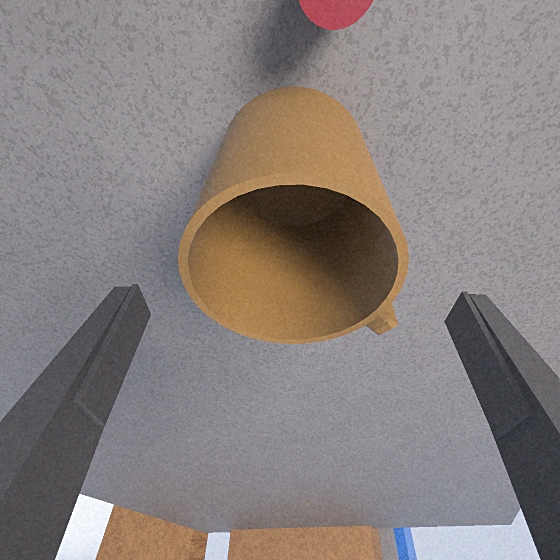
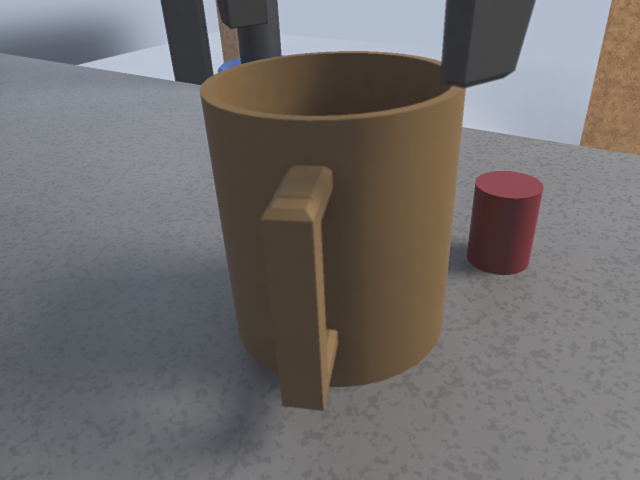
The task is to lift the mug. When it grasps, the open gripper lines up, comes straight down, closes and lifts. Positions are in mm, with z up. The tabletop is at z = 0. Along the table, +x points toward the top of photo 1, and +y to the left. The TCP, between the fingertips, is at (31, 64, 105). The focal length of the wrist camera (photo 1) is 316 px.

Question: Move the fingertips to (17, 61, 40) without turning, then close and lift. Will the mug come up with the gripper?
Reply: Yes.

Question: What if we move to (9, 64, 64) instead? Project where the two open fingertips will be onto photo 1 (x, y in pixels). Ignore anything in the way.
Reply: (186, 266) and (405, 271)

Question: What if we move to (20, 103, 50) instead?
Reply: (111, 230) and (325, 235)

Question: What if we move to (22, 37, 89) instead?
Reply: (228, 286) and (495, 292)

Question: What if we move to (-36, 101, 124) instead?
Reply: (96, 423) and (330, 430)
